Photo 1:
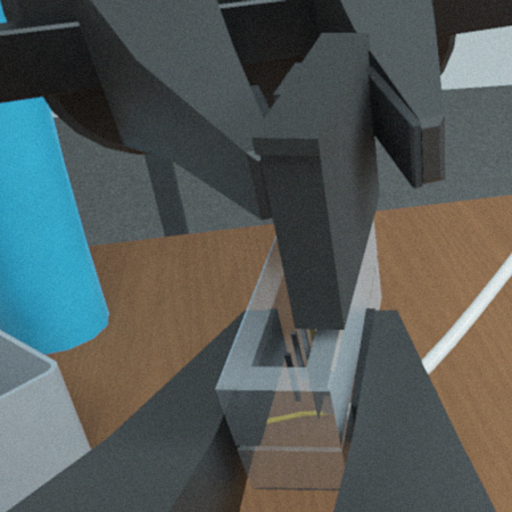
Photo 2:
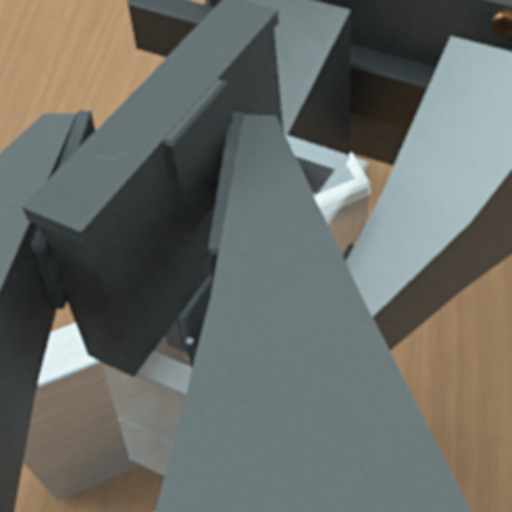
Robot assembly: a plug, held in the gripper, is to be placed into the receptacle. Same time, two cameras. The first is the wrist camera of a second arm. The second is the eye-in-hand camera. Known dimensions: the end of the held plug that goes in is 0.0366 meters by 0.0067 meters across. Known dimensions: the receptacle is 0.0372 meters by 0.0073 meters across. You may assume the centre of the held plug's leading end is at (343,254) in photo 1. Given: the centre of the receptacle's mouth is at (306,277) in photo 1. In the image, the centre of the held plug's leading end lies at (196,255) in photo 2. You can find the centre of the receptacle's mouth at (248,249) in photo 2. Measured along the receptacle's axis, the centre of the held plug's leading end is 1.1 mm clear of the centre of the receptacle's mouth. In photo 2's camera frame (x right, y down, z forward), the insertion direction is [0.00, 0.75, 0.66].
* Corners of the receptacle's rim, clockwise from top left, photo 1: (306,210), (348,210), (306,367), (250,366)
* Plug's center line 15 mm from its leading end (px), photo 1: (332,167)
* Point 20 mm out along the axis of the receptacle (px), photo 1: (283,160)
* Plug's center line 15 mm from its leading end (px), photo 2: (180,177)
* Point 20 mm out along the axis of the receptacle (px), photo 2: (237,138)
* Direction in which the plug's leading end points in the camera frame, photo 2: [0.02, 0.72, 0.69]
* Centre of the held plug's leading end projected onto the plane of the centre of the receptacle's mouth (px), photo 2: (197,261)
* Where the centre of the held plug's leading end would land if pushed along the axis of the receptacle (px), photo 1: (344,260)
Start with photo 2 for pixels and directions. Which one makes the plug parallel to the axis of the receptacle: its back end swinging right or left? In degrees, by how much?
1.7° right
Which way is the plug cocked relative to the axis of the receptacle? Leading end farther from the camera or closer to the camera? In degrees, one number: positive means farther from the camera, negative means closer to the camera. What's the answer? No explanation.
+2.3
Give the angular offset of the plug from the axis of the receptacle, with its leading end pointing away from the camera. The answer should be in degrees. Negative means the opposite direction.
+2.3
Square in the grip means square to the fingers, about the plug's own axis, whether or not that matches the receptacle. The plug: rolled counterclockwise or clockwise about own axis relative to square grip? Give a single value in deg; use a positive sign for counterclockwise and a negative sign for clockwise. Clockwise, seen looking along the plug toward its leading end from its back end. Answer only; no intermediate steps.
-25.6
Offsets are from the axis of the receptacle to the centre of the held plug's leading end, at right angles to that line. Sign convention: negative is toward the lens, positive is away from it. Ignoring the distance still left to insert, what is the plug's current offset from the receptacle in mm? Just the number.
-1
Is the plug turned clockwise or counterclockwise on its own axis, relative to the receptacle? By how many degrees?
1.0° clockwise
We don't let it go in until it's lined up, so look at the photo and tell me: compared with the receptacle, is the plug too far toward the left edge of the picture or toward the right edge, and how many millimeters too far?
Toward the left edge, 7 mm
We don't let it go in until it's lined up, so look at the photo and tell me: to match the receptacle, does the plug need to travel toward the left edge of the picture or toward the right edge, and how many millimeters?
Toward the right edge, 7 mm
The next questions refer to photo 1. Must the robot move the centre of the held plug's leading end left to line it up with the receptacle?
Yes
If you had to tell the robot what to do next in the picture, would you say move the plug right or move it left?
I'd say move it left.
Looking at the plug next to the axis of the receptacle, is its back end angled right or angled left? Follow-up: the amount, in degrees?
0.7° right
